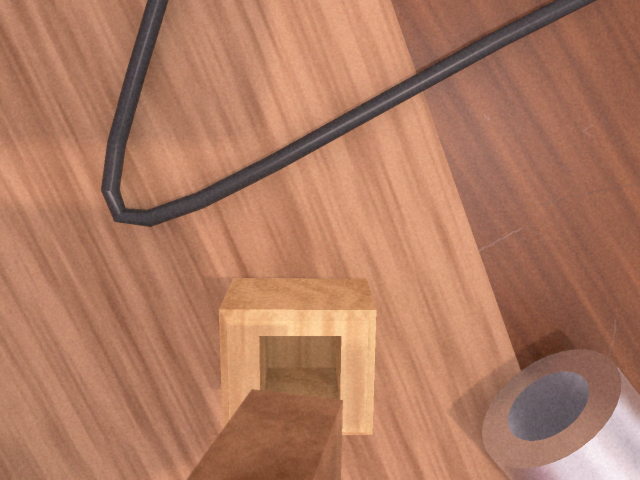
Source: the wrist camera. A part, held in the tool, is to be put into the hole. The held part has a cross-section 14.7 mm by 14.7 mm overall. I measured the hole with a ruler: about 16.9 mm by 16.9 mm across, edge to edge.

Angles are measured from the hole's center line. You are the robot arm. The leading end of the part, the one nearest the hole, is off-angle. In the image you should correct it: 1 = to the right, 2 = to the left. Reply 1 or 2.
2
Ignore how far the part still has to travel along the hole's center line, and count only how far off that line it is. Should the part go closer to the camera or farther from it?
Farther
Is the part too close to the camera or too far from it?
Too close
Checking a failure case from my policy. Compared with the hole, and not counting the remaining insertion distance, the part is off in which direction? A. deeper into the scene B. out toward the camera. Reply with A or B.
B
